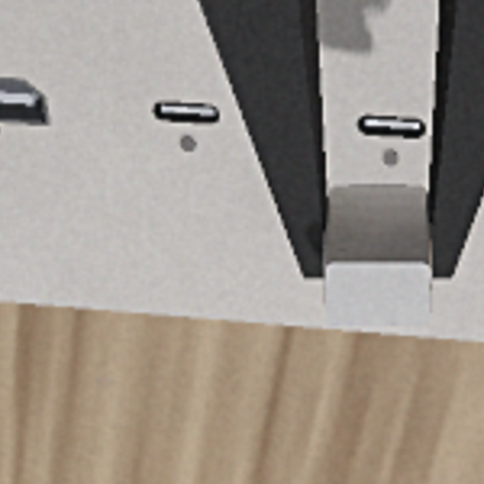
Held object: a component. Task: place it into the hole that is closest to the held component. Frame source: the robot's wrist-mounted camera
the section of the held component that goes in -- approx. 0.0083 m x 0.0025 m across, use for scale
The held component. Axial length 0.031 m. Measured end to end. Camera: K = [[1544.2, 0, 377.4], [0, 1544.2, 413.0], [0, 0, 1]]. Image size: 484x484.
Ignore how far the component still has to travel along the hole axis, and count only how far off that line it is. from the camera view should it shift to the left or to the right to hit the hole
to the left

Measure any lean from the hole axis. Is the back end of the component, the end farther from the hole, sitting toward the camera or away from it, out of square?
Toward the camera

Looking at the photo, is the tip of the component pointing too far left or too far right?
It's pointing too far left.
